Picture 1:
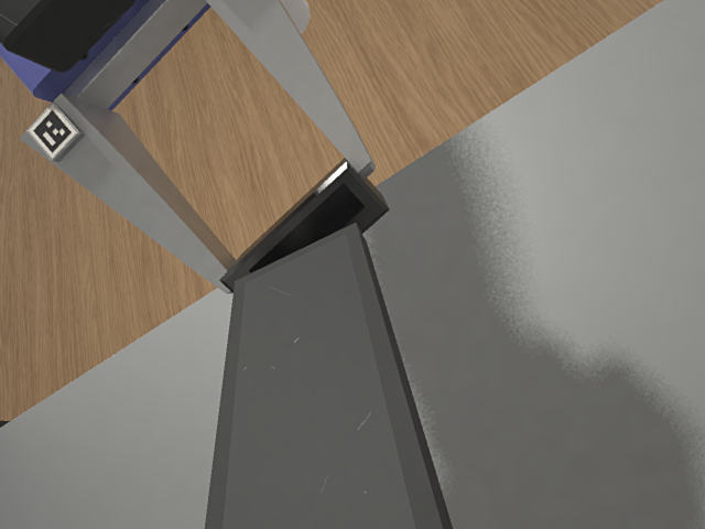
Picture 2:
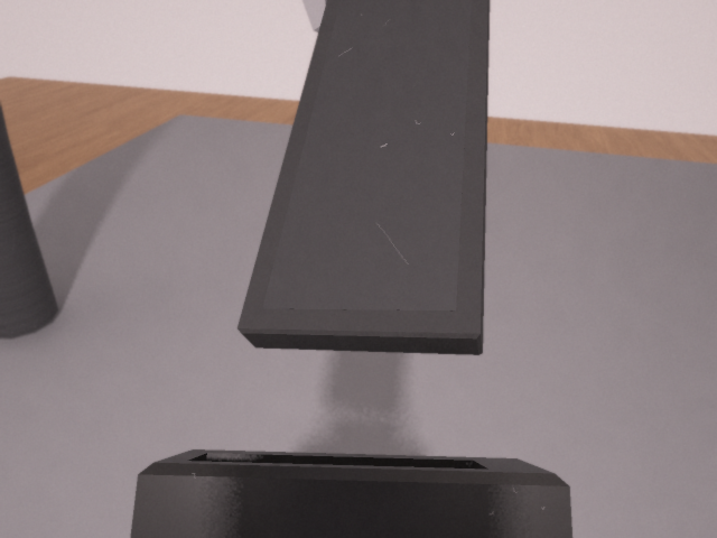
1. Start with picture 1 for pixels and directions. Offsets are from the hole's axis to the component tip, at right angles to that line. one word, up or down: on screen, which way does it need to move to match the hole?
up
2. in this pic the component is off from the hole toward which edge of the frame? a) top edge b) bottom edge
b
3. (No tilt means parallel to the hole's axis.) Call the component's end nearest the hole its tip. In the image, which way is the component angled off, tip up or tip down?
Tip up
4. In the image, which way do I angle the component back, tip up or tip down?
Tip down
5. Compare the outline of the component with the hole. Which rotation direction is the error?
Clockwise
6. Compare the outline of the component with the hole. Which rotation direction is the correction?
Counterclockwise
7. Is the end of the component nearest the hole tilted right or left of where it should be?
left
